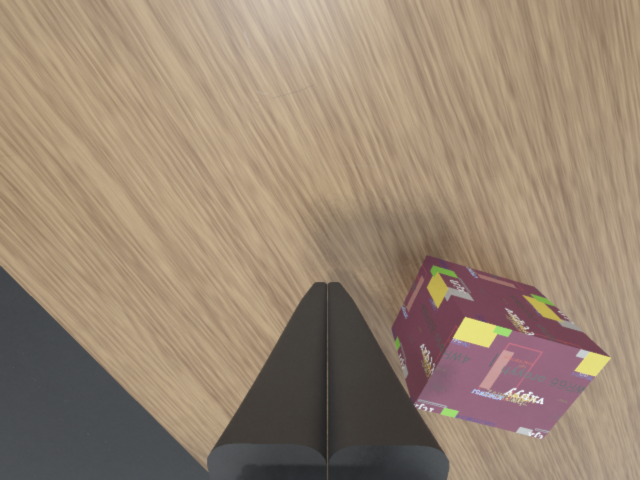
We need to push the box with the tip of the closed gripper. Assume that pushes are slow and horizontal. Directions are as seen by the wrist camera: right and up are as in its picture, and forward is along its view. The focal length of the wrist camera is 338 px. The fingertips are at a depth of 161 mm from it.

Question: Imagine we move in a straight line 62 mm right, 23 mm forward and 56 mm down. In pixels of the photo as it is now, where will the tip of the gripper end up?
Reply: (439, 391)

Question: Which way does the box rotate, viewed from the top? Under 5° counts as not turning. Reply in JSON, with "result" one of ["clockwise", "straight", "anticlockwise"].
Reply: {"result": "anticlockwise"}
